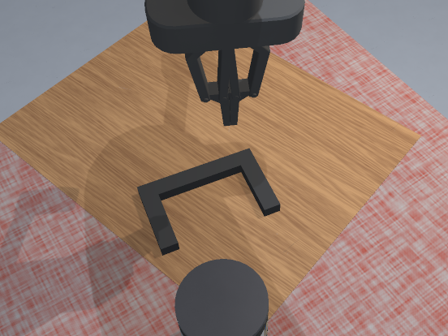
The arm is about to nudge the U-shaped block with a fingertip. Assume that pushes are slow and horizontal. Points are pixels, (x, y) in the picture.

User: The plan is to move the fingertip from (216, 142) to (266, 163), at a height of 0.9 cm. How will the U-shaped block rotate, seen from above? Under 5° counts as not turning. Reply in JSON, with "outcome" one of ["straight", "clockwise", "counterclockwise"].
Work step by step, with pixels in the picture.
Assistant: In the picture, it goes mostly right.
The center of mass is at (204, 190).
The push's line passes above the center of mass.
Pushing right, above the center of mass, turns it clockwise.
Answer: {"outcome": "clockwise"}
